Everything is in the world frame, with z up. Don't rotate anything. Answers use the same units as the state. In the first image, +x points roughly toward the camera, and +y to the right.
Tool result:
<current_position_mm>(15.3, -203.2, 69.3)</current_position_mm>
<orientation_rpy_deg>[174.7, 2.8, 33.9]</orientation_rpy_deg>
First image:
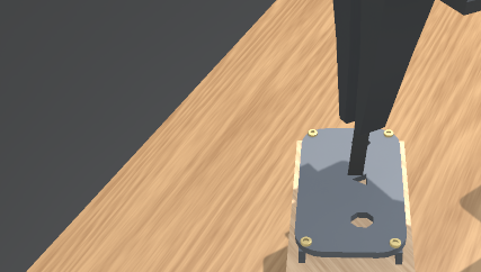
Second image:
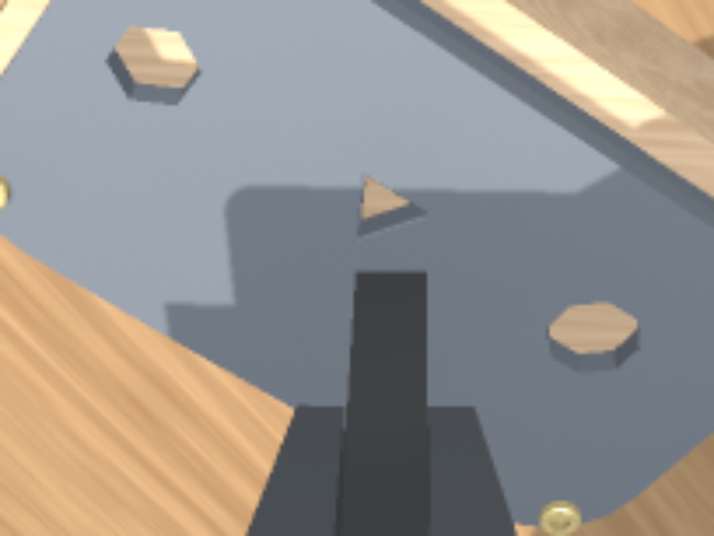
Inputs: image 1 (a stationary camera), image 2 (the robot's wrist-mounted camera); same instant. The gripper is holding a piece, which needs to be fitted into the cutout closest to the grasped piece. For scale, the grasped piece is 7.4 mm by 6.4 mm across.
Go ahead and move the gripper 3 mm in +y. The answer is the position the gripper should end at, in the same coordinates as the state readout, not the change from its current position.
(15.3, -200.2, 69.3)
